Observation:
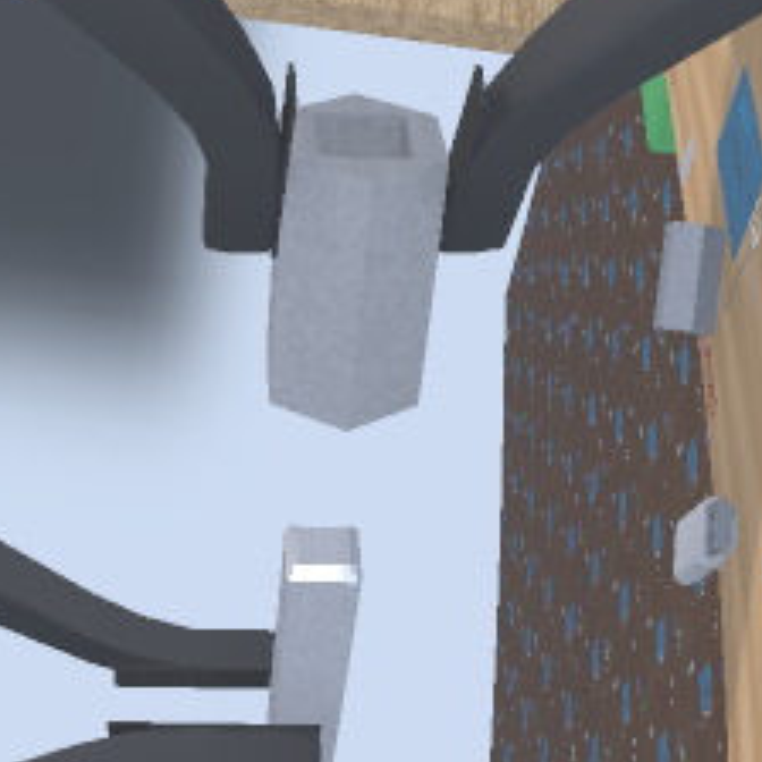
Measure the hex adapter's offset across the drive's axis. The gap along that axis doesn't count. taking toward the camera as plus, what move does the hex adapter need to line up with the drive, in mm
+1.7 mm

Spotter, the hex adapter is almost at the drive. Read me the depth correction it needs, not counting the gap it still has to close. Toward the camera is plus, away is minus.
+1.7 mm

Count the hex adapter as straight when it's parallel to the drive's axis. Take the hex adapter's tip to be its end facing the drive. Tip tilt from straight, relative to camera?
4° toward the camera.
